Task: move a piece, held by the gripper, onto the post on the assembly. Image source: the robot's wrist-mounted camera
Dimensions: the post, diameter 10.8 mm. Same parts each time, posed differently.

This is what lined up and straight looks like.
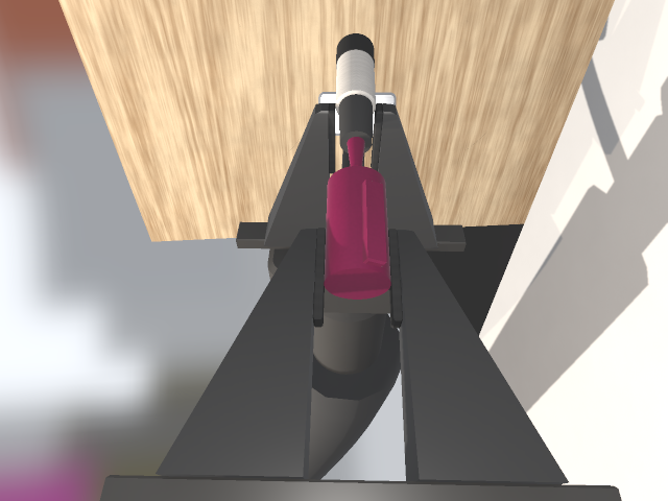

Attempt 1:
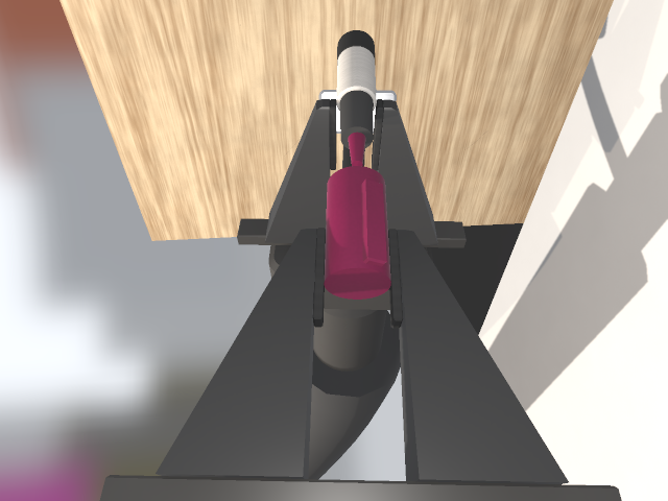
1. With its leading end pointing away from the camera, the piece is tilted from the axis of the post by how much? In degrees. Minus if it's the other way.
0

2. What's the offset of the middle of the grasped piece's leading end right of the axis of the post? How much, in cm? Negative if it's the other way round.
-0.03

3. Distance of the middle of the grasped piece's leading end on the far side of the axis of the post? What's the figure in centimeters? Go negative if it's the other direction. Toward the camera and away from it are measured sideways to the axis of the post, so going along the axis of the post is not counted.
+0.02

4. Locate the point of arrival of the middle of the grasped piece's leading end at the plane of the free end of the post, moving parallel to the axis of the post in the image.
(356, 165)

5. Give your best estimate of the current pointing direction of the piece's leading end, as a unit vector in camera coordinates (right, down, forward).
[0.02, -0.85, 0.53]

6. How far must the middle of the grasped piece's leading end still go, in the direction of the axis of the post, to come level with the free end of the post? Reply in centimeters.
0.76 cm

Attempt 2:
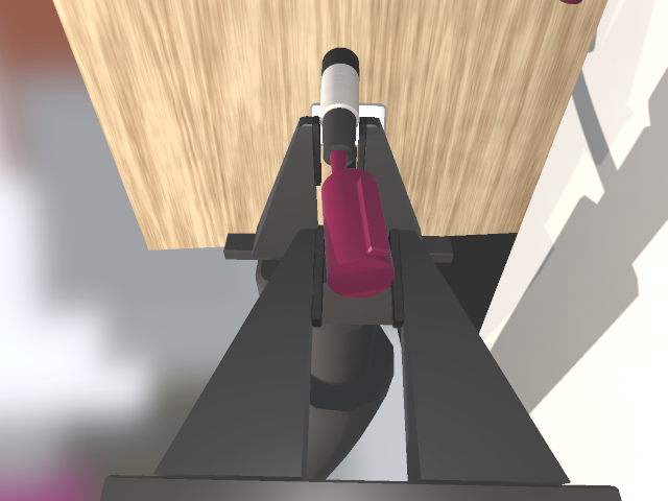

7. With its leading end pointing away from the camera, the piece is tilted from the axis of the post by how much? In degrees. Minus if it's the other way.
+7

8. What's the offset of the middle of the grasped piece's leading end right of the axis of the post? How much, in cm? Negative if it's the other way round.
+0.33

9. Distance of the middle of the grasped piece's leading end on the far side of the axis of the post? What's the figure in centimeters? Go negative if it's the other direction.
-0.02

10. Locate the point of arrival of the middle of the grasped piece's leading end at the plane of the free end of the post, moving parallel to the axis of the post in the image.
(349, 182)

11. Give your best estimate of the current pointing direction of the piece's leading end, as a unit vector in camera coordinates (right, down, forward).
[-0.06, -0.77, 0.64]

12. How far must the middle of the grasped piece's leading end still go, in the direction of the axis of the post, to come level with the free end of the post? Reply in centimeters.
0.29 cm

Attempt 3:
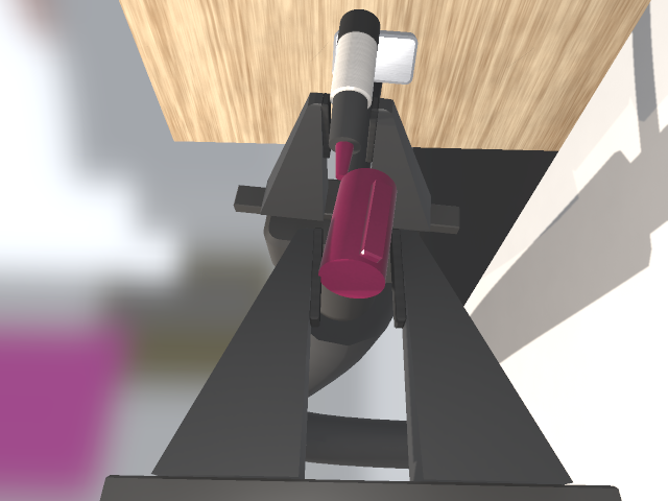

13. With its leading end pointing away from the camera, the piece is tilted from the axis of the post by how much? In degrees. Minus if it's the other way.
+19

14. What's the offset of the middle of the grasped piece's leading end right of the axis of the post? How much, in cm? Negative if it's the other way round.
+0.81

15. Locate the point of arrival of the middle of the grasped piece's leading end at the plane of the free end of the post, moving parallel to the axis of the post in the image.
(369, 180)

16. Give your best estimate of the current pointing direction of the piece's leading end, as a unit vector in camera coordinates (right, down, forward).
[0.17, -0.77, 0.61]

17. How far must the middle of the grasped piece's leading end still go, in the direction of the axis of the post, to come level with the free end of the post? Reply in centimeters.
0.28 cm

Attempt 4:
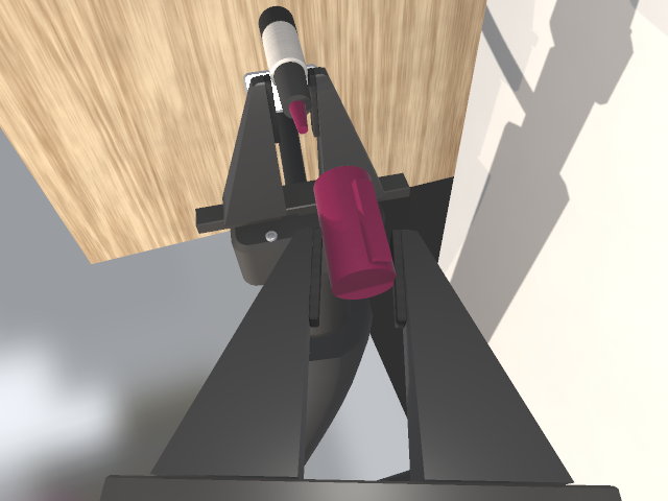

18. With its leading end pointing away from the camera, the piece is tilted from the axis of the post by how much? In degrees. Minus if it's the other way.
+1

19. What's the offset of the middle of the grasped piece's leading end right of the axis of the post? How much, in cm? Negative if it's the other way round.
+0.70

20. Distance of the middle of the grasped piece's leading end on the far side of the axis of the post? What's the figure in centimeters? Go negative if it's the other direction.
-0.15

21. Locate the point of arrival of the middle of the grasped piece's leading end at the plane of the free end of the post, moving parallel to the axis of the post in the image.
(323, 120)

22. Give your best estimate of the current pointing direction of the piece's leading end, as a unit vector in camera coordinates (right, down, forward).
[-0.16, -0.85, 0.50]

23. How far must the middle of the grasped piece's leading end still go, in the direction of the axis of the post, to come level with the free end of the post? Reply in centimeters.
2.55 cm

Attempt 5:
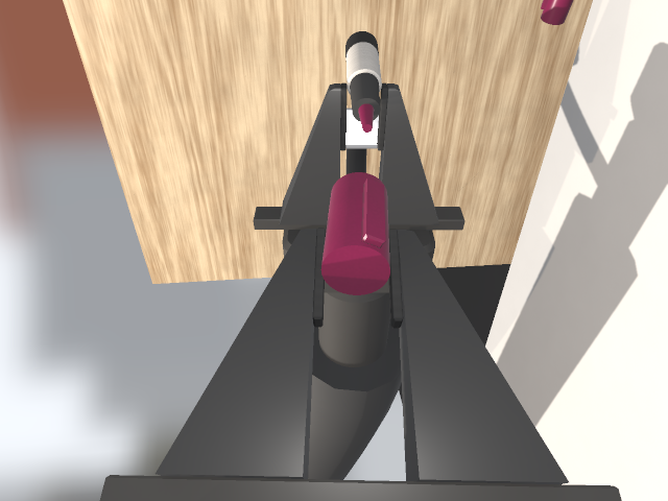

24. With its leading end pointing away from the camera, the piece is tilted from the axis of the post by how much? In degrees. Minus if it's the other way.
+10

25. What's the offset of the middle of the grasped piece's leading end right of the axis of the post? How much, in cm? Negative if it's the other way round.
-0.38

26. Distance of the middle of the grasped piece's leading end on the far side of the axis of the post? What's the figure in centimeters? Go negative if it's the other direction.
+0.09

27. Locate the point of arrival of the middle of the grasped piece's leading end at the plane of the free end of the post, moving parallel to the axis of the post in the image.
(356, 131)

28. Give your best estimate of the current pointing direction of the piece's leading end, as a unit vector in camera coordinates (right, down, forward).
[0.07, -0.66, 0.75]

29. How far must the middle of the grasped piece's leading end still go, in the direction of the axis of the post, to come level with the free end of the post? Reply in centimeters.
3.10 cm
